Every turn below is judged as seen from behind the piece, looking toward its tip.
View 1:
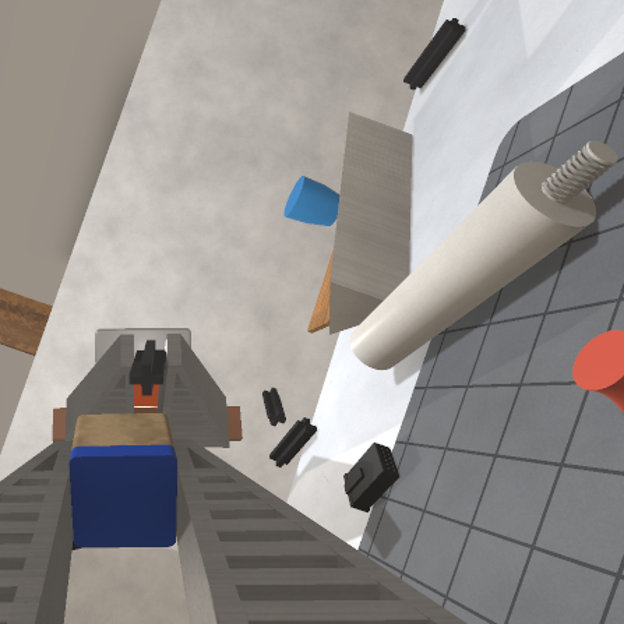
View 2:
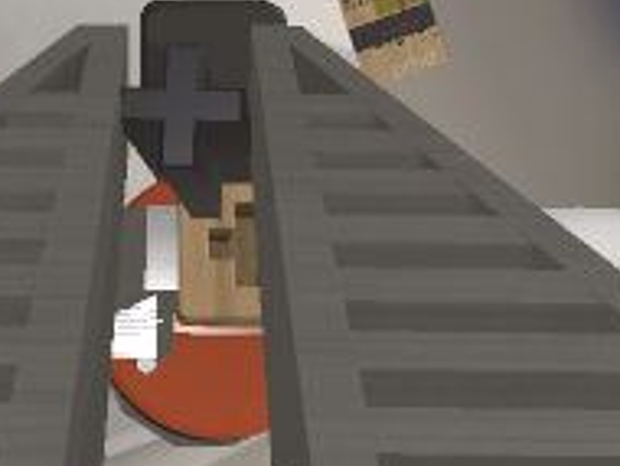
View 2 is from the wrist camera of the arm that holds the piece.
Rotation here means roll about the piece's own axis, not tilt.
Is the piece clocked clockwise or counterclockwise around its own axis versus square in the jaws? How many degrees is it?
2 degrees clockwise
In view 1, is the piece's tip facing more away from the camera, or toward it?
toward
